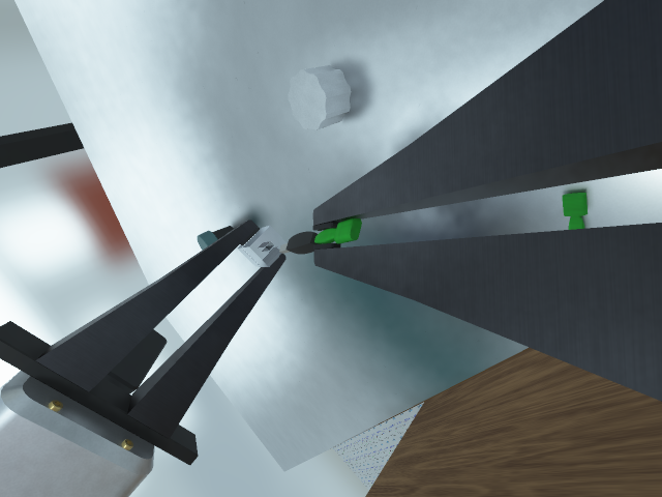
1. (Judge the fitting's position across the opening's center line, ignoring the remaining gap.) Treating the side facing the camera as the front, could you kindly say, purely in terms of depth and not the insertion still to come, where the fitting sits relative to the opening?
Behind it
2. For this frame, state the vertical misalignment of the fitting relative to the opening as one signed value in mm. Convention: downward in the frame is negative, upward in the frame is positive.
-3 mm
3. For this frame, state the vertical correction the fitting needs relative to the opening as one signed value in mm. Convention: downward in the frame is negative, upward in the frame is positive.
+3 mm
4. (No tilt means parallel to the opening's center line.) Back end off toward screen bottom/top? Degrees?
Toward screen top, 4°
